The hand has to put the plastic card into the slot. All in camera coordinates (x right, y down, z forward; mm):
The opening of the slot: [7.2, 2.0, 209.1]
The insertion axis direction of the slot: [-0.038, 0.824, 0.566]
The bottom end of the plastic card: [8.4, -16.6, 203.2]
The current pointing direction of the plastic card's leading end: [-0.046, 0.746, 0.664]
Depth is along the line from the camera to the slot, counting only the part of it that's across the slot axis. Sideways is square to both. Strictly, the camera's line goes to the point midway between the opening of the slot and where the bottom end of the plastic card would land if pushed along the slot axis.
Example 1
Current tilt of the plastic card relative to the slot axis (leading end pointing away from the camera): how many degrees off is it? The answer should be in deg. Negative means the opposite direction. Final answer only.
7.1
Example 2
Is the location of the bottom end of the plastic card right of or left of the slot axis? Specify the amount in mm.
0.1 mm right
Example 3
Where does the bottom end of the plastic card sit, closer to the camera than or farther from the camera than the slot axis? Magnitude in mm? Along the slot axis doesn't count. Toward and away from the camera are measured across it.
5.6 mm farther
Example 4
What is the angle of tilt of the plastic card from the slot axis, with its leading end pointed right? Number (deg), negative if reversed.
-1.0
